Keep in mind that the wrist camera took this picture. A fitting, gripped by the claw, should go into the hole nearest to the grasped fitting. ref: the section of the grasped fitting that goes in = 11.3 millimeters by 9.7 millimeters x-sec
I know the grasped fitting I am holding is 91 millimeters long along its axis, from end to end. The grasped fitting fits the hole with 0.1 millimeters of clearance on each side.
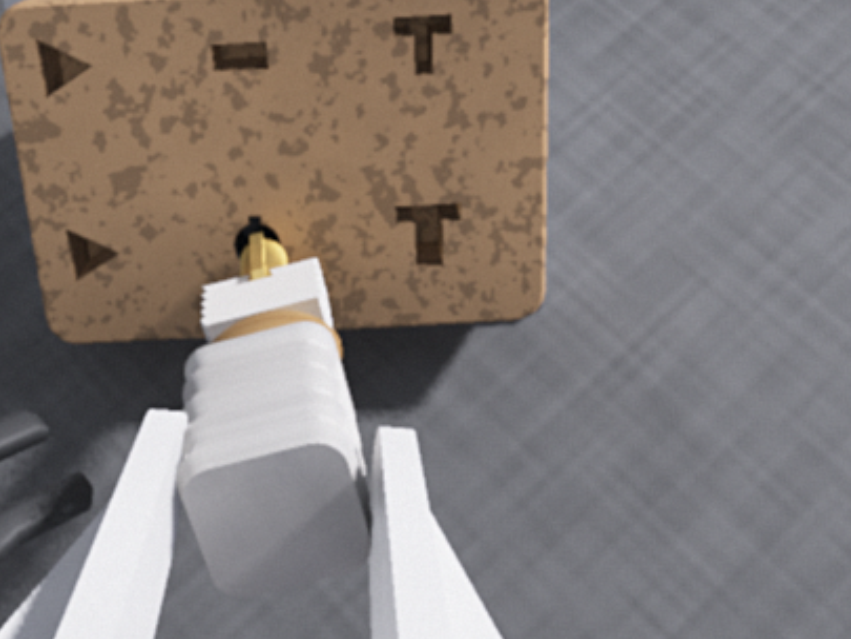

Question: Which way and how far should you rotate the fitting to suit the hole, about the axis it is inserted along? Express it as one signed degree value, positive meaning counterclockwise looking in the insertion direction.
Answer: -10°

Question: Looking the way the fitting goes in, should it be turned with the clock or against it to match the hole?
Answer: With it

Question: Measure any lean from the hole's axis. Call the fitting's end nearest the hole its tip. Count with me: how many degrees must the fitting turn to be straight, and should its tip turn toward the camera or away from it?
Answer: 2 degrees, away from the camera.

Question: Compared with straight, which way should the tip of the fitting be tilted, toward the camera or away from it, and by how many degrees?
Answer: Away from the camera, 2°

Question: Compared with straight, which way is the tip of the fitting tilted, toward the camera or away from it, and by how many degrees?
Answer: Toward the camera, 2°

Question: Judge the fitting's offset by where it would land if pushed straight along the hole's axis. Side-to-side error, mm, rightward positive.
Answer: 1.9 mm

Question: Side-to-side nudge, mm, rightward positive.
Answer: -1.9 mm

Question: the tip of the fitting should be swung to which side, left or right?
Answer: right

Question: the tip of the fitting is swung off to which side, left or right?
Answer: left

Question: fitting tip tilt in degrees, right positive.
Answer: -5

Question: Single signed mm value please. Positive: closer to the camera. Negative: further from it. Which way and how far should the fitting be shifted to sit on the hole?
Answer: 2.8

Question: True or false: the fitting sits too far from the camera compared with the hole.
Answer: True

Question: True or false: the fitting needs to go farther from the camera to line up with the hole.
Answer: False
